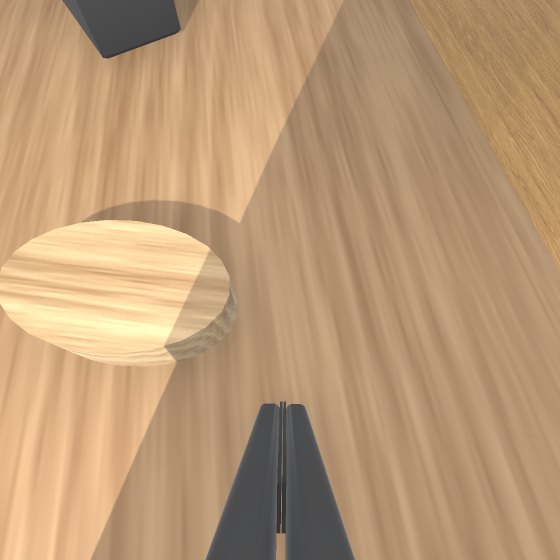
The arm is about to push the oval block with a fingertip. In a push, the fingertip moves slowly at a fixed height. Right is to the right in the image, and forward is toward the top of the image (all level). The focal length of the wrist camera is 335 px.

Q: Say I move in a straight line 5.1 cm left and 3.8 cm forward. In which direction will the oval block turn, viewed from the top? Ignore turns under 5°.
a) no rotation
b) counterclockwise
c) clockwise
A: a

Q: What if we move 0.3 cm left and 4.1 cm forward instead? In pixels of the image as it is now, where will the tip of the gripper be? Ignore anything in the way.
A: (274, 308)
